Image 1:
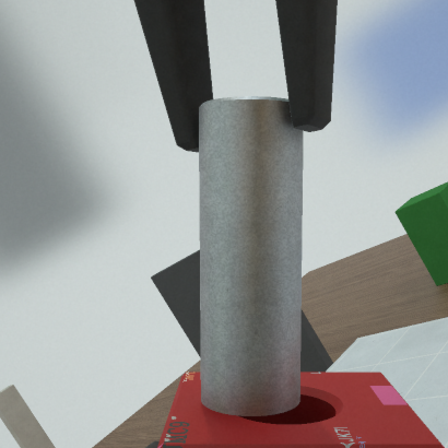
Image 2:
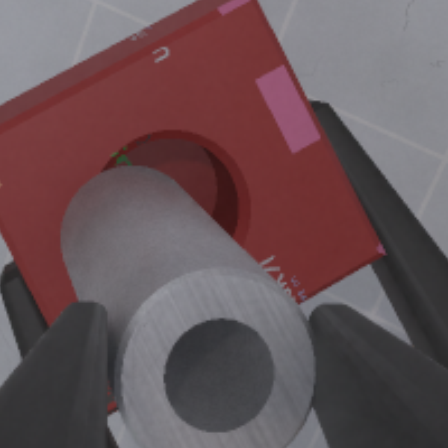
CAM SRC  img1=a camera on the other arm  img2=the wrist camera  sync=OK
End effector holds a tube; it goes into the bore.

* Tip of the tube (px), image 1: (250, 398)
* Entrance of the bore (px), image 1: (283, 402)
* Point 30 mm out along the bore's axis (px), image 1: (284, 296)
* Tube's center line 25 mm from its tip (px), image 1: (250, 310)
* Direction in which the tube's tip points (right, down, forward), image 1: [0.00, 0.99, 0.11]
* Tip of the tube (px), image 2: (130, 235)
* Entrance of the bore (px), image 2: (170, 212)
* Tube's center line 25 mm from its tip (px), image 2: (150, 268)
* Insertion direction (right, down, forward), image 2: [-0.15, 0.03, 0.99]
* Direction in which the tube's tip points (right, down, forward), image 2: [-0.15, 0.03, 0.99]
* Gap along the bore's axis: 1.1 mm
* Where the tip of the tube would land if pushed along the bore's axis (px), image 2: (129, 234)
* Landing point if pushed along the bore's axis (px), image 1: (250, 402)
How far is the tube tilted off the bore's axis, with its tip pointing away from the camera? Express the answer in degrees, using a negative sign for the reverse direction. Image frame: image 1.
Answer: 0.0
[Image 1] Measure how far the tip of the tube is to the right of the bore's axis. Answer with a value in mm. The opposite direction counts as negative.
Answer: -9.3
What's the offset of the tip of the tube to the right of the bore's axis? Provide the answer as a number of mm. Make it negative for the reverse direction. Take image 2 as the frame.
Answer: -8.4
